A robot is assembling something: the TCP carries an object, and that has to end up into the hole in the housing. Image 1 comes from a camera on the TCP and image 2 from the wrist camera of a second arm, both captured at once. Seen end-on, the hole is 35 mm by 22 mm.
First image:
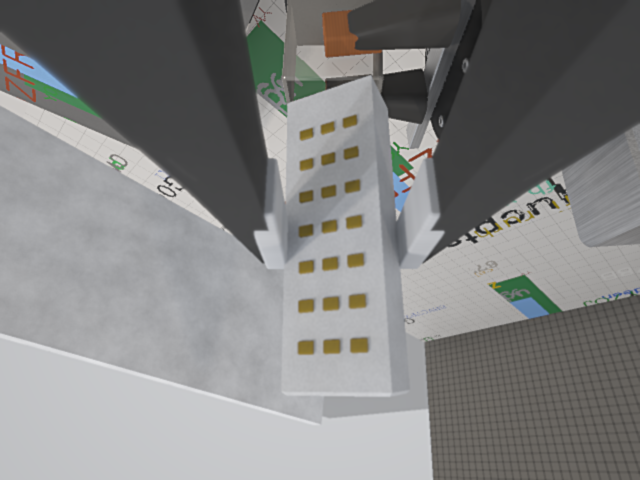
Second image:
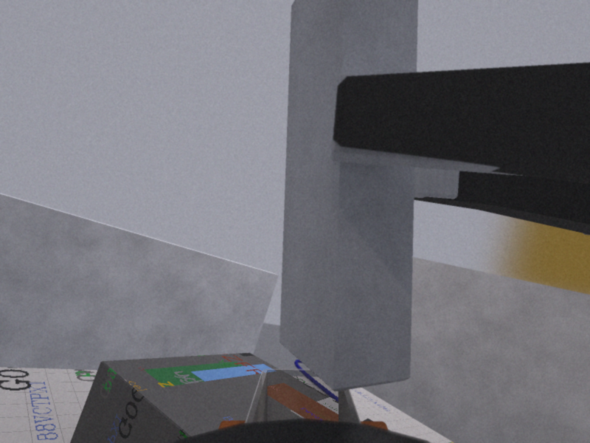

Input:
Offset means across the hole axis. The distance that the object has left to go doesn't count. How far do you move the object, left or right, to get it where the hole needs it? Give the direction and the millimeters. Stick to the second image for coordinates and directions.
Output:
9 mm left
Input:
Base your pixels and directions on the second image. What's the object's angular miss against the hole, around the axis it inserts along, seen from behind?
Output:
23 degrees counterclockwise
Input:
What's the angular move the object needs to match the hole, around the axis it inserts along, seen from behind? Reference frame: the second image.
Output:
23 degrees clockwise
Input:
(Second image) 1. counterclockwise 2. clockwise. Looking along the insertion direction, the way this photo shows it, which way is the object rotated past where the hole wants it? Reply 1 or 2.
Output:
1
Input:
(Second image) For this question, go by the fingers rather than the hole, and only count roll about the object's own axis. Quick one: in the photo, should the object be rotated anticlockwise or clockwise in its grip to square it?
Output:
It should be rotated clockwise in its grip.
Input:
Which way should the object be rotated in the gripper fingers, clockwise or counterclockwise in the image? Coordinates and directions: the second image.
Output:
Clockwise
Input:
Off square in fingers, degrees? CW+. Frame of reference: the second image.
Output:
-26°
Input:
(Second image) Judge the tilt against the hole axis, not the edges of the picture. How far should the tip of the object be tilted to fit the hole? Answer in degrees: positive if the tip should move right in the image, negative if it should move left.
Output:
+2°
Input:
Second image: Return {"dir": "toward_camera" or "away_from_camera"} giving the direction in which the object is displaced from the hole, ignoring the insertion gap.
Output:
{"dir": "toward_camera"}
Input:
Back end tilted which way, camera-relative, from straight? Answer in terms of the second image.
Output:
Toward the camera.
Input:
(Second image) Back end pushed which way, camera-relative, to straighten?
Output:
Away from the camera.
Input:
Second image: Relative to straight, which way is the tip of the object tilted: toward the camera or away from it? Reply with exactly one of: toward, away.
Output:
away
